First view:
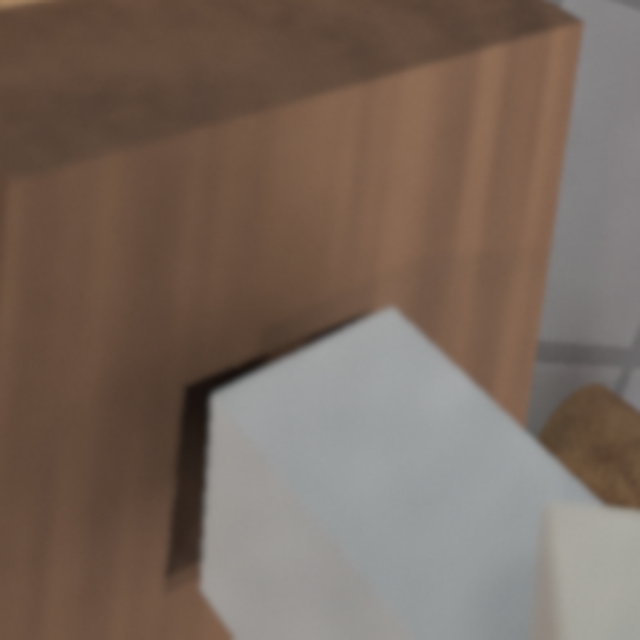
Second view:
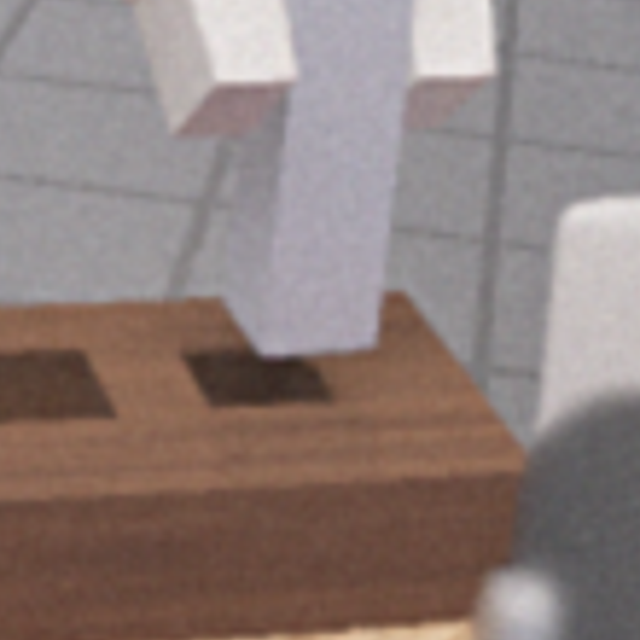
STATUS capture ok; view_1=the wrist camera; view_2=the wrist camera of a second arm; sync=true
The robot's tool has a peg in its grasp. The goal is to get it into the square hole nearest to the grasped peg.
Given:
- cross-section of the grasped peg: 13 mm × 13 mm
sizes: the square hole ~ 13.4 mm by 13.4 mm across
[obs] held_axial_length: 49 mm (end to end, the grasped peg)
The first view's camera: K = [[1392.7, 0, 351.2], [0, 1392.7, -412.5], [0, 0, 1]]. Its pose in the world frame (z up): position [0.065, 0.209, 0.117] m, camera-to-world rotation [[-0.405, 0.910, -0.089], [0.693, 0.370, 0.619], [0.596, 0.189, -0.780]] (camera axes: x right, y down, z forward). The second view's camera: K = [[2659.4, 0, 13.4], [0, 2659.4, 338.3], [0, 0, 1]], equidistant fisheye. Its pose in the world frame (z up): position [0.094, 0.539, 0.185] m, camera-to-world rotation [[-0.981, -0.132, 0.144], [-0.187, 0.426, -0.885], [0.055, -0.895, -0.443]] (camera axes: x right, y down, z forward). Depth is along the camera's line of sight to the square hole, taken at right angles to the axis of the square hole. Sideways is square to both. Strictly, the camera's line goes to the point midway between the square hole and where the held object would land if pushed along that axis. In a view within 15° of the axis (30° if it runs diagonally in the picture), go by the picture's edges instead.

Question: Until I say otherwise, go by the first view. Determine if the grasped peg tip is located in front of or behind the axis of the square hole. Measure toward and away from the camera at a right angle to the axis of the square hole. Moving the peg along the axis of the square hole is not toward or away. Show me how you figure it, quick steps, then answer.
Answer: The first view: leading end at (292, 435), square hole at (271, 447)
The second view: leading end at (297, 329), square hole at (255, 374)
Let g be the gap along the axis, d the offset away from the first view's camera, and s the offset to the right in the first view
s ≈ 1.4 mm
In the first view it looks 0.5 mm out along the axis: 0.8 g + 0.59 d = 0.5
In the second view it looks 5.4 mm out along the axis: 0.89 g - 0.37 d - 0.25 s = 5.4
Solving: g = 4.4 mm, d = -5.1 mm
Final answer: in front
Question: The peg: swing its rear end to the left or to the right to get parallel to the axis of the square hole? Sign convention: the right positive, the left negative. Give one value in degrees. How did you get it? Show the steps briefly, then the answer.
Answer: Leading end at (292, 435)
10 mm back along its center line: (399, 558)
If it were straight, that would be at (396, 557)
The difference has a component of 2.0 px to the right
At about 20.38 px/mm, that's 2.0 / 20.38 = 0.1 mm
Its rear end leans asin(0.1 / 10) = 1° that way, so its leading end points to the left
Final answer: -1
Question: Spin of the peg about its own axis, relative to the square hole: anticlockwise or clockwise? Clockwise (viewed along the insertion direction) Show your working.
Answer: Across its leading end, its midline runs from (210, 479) to (367, 395)
Matched to the square hole, that would run from (211, 474) to (367, 399)
So it's rolled about 3° anticlockwise
Final answer: anticlockwise
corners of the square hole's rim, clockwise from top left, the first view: (189, 390), (365, 318), (343, 498), (169, 585)
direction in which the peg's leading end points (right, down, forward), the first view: [-0.61, -0.20, 0.77]
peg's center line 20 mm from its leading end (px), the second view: (315, 161)
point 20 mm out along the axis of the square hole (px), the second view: (273, 206)
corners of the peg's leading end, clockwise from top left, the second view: (230, 309), (327, 301), (365, 349), (265, 357)
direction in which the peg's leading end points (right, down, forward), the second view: [-0.05, 0.89, 0.46]
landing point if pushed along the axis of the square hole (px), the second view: (293, 364)
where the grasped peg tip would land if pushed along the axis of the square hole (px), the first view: (253, 389)
